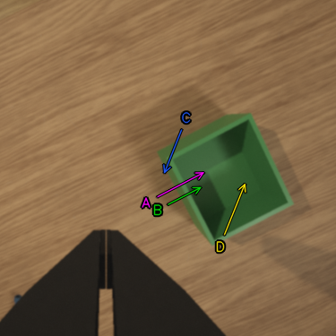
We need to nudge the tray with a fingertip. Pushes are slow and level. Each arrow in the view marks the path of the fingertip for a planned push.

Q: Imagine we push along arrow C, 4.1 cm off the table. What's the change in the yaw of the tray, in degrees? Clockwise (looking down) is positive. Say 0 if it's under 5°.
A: -22
